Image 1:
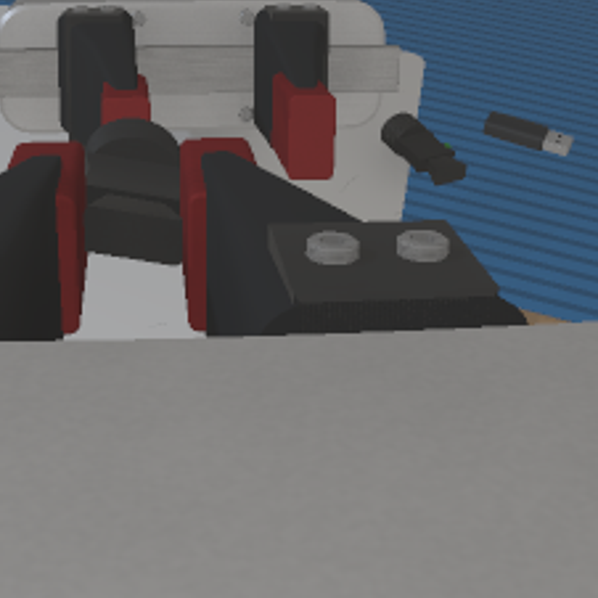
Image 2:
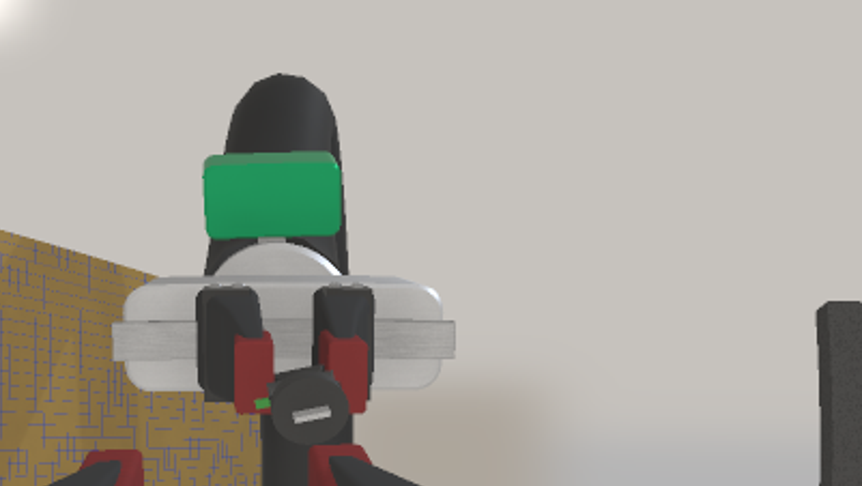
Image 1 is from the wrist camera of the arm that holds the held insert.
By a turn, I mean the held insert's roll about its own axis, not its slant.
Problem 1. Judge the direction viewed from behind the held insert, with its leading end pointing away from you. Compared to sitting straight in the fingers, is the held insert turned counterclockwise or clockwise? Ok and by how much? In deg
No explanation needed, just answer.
11° clockwise

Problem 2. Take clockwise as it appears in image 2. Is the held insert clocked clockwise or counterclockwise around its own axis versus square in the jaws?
Counterclockwise

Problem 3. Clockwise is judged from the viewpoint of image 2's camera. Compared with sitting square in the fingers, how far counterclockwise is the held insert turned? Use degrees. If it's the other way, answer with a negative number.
11
